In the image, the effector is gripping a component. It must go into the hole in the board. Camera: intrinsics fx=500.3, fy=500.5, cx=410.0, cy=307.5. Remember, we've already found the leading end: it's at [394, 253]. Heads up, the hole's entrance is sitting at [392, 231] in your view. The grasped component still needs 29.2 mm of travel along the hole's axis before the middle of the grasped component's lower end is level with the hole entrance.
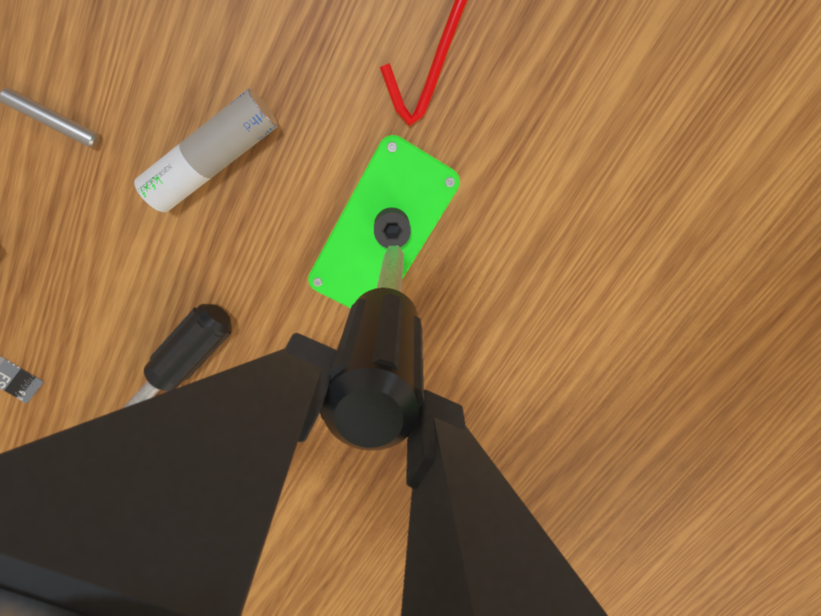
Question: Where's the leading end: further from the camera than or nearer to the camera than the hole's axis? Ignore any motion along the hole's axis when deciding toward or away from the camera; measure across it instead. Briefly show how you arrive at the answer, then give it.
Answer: Leading end at [394, 253], hole at [392, 231]
Gap along the axis ≈ 29.2 mm
Pushed straight in, it lands at [392, 234]
Its miss has a component of 3.0 px further from the camera
Scale that way ≈ 2.09 px/mm
Offset = 3.0 / 2.09 = 1.4 mm
=> Further
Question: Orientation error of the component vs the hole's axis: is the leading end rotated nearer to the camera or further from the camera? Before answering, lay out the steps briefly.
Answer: Leading end at [394, 253]
50 mm back along its center line: [387, 296]
If it were straight, that would be at [398, 302]
The difference has a component of 6.6 px nearer to the camera
At about 2.86 px/mm, that's 6.6 / 2.86 = 2.3 mm
Its back end leans asin(2.3 / 50) = 3° that way, so its leading end points further from the camera
=> Further
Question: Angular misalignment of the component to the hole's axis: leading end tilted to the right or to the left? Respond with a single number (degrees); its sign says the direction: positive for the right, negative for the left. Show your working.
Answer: Leading end at [394, 253]
50 mm back along its center line: [387, 296]
If it were straight, that would be at [398, 302]
The difference has a component of 10.0 px to the left
At about 3.12 px/mm, that's 10.0 / 3.12 = 3.2 mm
Its back end leans asin(3.2 / 50) = 4° that way, so its leading end points to the right
=> +4
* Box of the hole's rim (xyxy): [383, 223, 401, 238]
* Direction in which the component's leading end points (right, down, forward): [0.01, -0.37, 0.93]
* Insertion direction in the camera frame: [-0.06, -0.41, 0.91]
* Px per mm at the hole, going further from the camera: 2.1
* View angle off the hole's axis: 16°
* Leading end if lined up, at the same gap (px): [393, 250]
